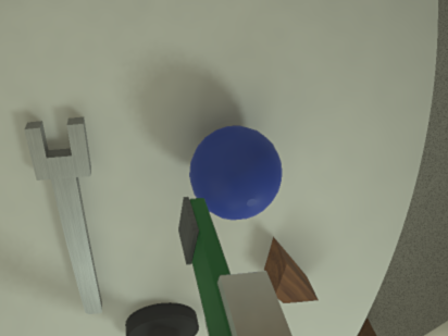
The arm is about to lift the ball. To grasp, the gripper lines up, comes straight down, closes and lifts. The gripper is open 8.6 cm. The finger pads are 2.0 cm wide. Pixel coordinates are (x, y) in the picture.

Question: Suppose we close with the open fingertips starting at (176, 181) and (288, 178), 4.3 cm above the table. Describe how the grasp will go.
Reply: It's held firmly, and lifts cleanly.
